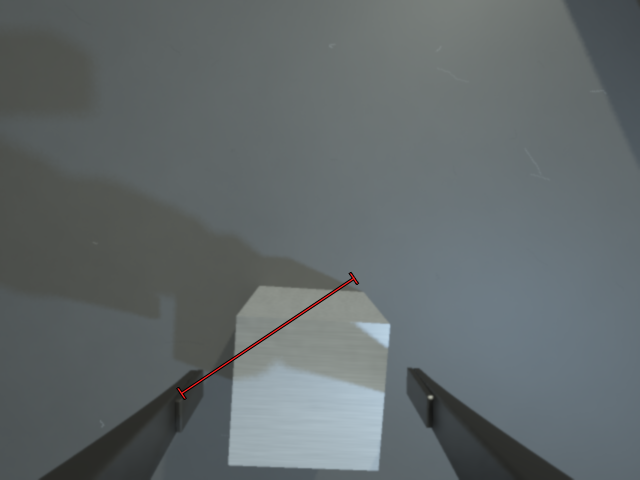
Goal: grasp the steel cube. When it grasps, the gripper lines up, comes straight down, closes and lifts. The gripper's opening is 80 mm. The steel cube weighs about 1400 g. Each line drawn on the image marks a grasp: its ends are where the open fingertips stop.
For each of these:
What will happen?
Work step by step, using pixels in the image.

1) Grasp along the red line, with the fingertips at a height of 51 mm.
Open fingertips: (181, 393) and (353, 278)
Way in: clear.
The fingers overlap it by 6 mm from their tips.
They meet a corner or a slope.
That's too steep for friction to hold.
Answer: It slips out as the fingers close.
